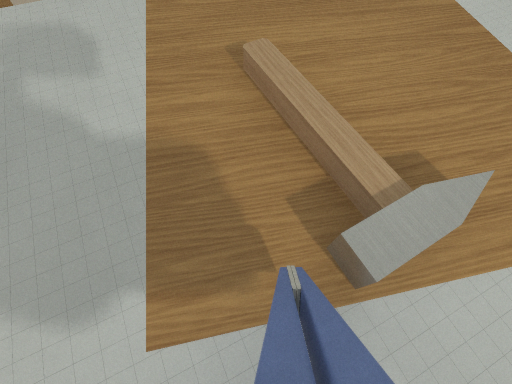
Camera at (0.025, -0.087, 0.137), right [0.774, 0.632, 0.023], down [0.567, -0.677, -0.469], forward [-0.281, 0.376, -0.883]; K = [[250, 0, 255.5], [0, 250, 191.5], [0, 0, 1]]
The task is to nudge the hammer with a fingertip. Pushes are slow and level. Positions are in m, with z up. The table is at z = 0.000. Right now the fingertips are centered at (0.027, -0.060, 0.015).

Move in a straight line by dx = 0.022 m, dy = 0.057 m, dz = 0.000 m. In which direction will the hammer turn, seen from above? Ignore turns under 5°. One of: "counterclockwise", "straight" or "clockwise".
straight
